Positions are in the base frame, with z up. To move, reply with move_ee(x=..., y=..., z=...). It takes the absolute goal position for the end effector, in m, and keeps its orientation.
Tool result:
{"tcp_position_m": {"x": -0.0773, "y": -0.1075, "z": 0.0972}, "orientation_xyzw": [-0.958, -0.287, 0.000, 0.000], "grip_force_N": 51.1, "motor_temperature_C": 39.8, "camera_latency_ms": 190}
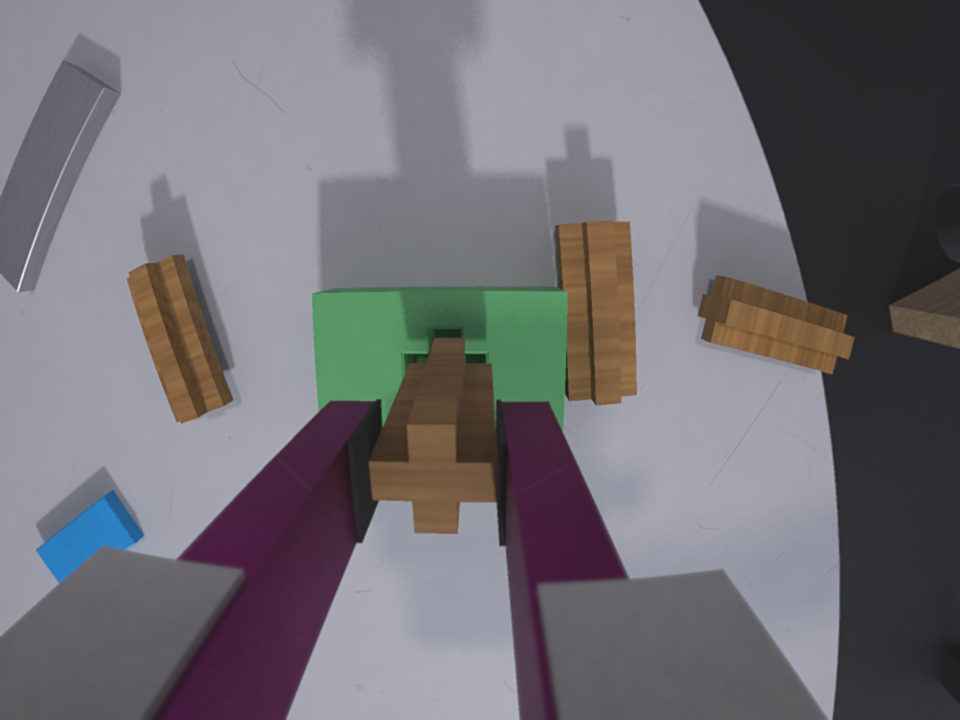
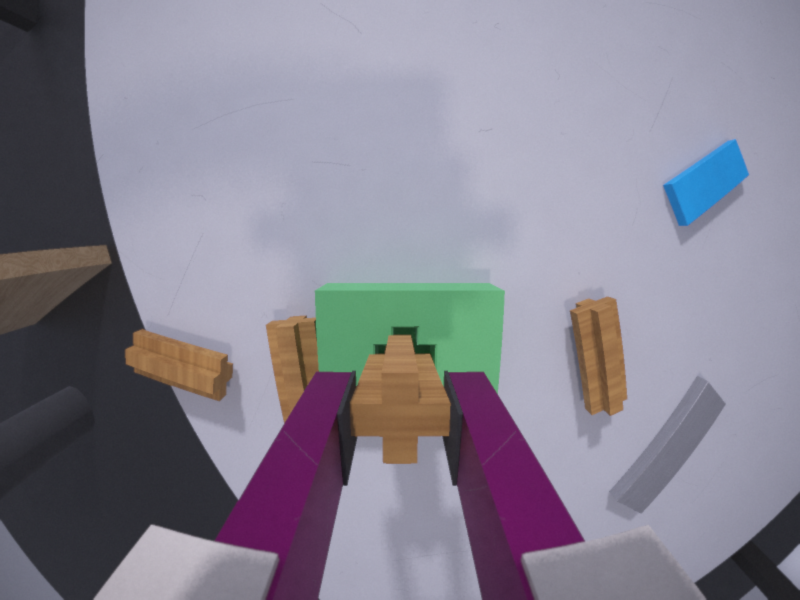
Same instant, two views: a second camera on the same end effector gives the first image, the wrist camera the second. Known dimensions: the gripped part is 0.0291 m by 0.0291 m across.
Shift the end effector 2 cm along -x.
move_ee(x=-0.0973, y=-0.1075, z=0.0972)
